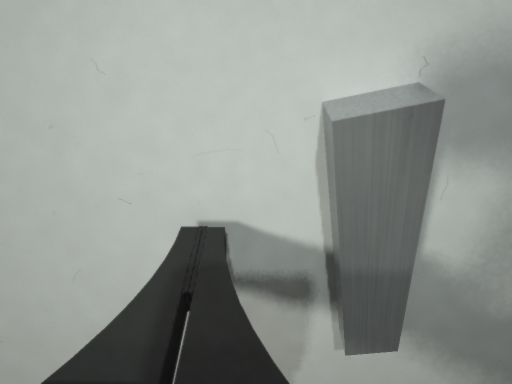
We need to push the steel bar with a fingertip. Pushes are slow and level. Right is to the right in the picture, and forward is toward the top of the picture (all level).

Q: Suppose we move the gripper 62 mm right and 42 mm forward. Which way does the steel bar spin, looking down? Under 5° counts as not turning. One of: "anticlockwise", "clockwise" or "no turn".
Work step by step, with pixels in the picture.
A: The push goes from [204, 235] to [402, 135].
In the picture, it goes mostly right.
The center of mass is at [370, 261]. Projected to the push's height, it's at [368, 257].
The push's line passes above the center of mass.
Pushing right, above the center of mass, turns it clockwise.
Answer: clockwise

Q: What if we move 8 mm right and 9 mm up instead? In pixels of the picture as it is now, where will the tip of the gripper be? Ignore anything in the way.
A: [222, 254]

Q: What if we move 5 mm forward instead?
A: [203, 225]

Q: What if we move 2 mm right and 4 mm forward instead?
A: [209, 228]

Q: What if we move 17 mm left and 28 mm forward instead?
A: [144, 174]
